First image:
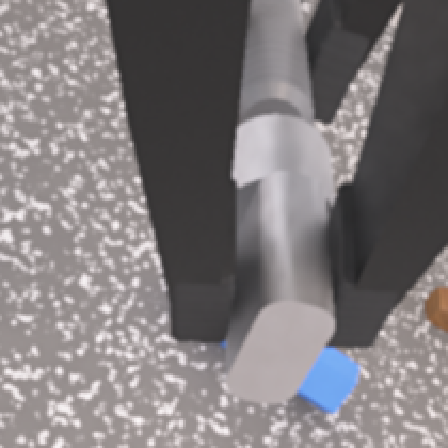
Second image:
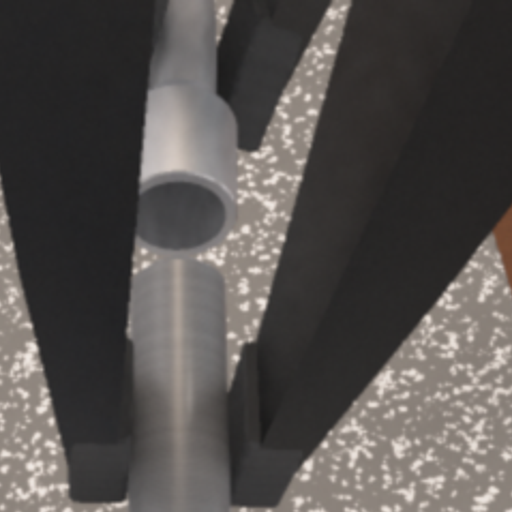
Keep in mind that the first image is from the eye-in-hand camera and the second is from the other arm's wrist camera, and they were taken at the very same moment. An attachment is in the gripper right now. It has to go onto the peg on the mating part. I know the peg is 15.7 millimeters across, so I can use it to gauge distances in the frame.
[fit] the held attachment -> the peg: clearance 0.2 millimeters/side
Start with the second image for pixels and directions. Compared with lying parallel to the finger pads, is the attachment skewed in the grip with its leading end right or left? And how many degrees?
left, 1.3 degrees

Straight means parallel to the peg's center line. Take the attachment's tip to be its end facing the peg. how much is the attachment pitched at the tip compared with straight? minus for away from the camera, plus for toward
+2.1°

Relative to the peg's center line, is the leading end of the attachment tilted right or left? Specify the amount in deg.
left, 0.6 degrees

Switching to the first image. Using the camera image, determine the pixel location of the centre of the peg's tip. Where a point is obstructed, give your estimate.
(272, 127)

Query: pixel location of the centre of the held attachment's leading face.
(274, 164)

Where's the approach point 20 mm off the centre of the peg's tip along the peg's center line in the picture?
(276, 193)

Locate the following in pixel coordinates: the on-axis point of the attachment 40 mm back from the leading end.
(277, 328)

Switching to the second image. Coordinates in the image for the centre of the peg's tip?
(178, 278)

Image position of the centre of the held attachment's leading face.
(177, 217)

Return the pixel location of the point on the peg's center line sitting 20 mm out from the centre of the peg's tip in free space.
(177, 174)

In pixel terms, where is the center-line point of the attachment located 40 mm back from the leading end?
(178, 30)

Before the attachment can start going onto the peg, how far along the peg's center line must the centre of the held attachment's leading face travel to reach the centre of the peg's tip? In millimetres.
11.5 mm

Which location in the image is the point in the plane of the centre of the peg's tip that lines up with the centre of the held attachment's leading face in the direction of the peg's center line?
(177, 278)

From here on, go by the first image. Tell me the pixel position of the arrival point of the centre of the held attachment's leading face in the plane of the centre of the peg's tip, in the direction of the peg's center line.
(272, 127)

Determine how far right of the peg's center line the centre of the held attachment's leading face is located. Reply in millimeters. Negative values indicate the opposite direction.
0.0
